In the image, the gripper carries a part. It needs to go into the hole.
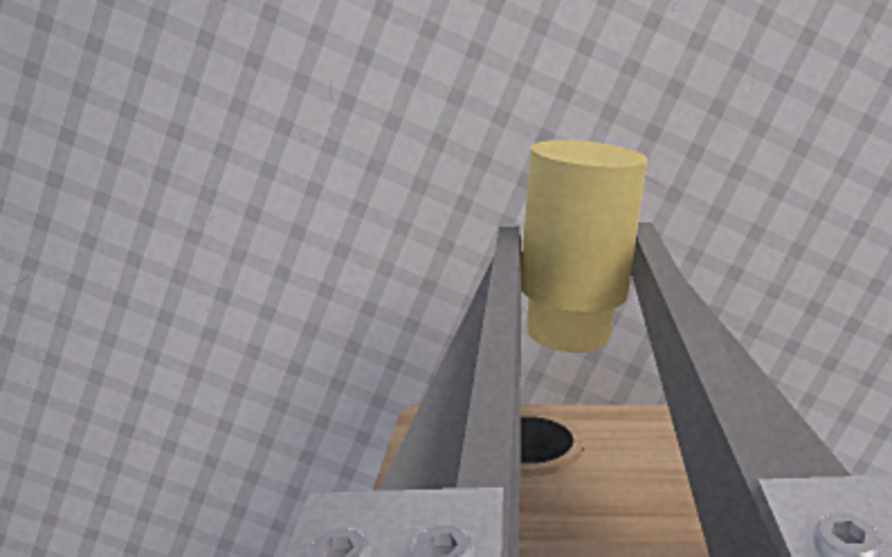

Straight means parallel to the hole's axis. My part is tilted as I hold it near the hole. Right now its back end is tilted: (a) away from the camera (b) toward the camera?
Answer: b

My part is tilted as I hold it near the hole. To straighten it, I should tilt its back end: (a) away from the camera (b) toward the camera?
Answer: a

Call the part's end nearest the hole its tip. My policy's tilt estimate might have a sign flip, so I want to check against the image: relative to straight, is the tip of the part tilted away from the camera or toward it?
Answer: The tip is tilted away from the camera.

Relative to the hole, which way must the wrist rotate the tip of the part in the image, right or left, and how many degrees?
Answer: Right, 5 degrees

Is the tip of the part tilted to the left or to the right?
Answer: The tip is tilted to the left.

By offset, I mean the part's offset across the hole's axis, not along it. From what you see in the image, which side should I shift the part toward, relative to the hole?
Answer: The left

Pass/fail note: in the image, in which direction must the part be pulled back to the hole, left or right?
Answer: Left

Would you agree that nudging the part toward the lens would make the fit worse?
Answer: No

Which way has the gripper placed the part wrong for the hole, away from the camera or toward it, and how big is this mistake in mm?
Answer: Away from the camera, 12.4 mm.
